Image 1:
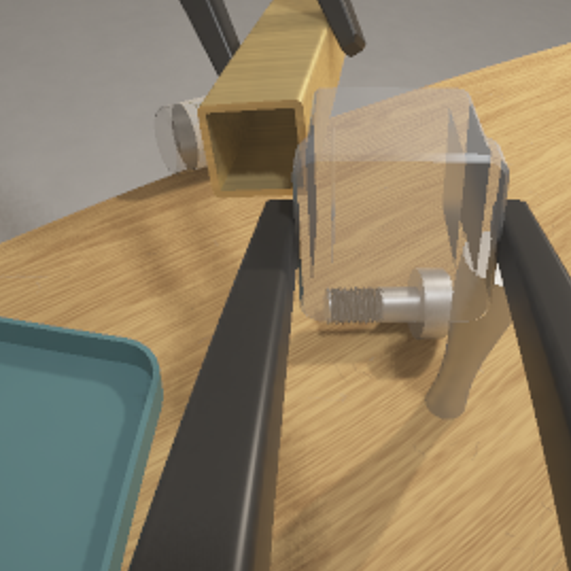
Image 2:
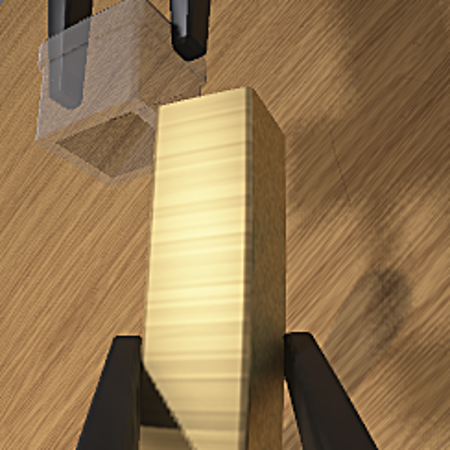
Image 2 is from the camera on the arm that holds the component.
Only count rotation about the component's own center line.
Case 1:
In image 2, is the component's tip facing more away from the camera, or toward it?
Away
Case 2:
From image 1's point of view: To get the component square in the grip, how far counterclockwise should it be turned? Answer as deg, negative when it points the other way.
27.1
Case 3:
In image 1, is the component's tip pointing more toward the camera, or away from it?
Toward
